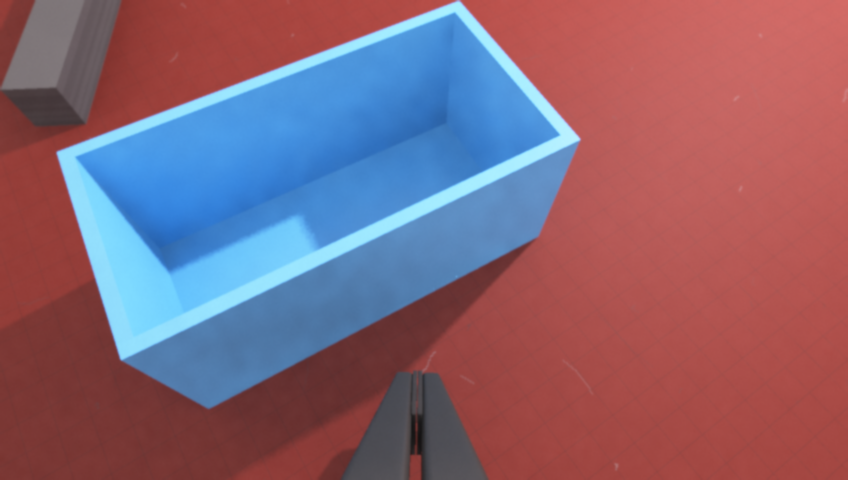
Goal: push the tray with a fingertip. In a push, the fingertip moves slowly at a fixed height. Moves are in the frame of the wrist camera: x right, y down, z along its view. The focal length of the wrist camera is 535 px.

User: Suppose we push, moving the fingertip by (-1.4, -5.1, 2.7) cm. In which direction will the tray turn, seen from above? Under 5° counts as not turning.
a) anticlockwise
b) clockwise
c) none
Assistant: a

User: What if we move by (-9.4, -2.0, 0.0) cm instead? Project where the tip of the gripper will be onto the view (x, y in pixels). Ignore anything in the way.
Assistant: (112, 325)

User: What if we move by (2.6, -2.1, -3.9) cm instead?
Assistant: (526, 346)

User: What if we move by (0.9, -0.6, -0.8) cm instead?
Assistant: (447, 376)
